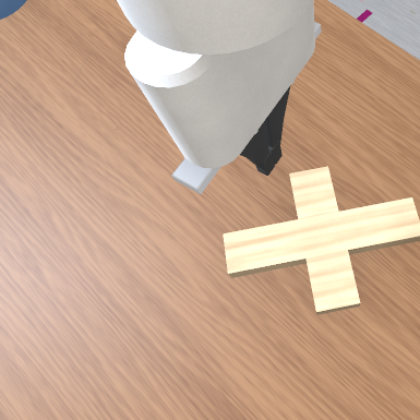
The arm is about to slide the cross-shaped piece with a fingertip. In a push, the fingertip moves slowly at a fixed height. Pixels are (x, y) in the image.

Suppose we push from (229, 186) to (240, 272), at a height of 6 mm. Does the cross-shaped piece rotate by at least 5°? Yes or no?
Yes

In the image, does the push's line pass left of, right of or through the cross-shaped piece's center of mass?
Left of it

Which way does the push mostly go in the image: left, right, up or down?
down
